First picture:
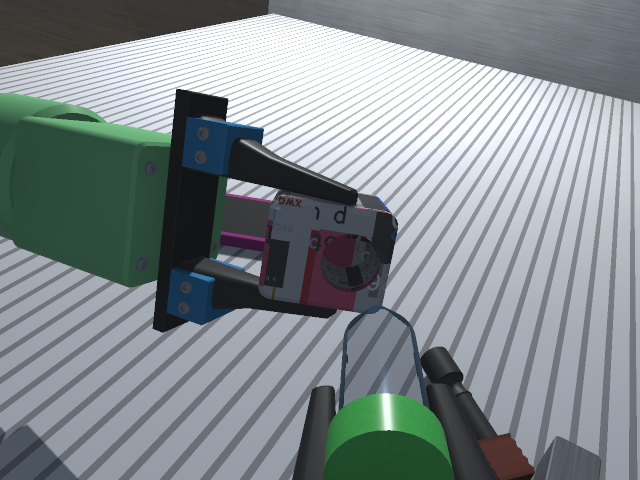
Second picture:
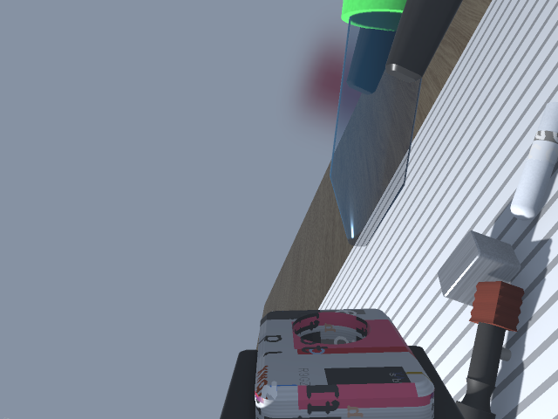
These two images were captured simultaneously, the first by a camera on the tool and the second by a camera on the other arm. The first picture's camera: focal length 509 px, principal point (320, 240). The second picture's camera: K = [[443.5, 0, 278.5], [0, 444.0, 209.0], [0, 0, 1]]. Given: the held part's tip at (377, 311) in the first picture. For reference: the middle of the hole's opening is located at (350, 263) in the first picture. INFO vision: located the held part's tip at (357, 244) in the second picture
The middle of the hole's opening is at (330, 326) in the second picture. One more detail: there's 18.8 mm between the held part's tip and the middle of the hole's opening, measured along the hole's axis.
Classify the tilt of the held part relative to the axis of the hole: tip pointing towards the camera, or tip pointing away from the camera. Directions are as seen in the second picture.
Away

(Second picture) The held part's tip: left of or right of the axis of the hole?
Right

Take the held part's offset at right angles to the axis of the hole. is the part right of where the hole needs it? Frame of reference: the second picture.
yes

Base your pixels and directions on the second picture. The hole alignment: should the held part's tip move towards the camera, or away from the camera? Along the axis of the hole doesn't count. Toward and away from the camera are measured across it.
Towards

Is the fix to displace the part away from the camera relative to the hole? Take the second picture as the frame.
No

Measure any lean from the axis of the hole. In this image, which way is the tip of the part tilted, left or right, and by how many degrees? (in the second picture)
Left, 7.4 degrees
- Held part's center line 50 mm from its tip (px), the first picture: (384, 428)
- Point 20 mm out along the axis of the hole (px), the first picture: (354, 282)
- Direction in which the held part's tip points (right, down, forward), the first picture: [0.08, -0.33, 0.94]
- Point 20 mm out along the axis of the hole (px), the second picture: (330, 247)
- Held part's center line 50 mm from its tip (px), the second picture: (386, 40)
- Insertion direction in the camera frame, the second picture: [0.02, 0.99, 0.15]
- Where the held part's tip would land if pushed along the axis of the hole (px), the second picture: (357, 313)
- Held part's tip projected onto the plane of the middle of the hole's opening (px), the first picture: (371, 290)
